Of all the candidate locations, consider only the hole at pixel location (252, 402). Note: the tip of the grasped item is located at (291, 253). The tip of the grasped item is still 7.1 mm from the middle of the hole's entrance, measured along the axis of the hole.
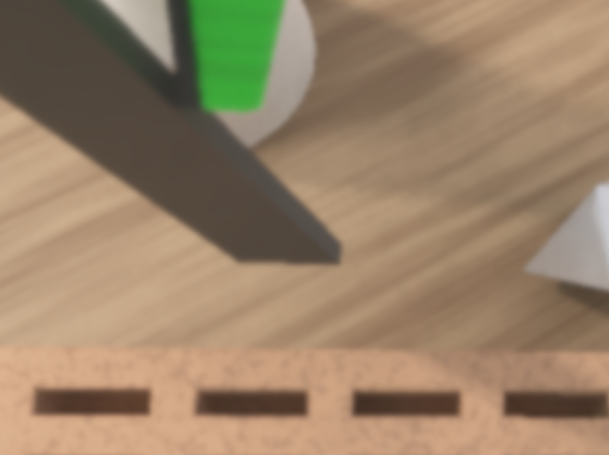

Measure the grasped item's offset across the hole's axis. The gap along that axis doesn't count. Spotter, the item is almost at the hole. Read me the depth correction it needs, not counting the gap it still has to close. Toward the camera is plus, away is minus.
+20.7 mm
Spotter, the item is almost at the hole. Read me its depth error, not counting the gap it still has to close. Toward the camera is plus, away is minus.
-20.7 mm
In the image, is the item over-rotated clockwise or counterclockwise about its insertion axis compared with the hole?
clockwise
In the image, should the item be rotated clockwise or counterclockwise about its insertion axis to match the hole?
counterclockwise
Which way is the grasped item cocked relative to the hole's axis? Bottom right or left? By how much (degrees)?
Right, 15°
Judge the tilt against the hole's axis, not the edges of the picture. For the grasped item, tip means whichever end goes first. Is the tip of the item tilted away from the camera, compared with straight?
Yes
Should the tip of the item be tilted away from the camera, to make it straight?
No
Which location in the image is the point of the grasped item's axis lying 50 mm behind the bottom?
(162, 147)
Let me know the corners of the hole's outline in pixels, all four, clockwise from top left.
(197, 388), (309, 389), (308, 416), (195, 415)
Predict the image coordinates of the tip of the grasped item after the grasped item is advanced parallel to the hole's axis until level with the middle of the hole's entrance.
(294, 271)
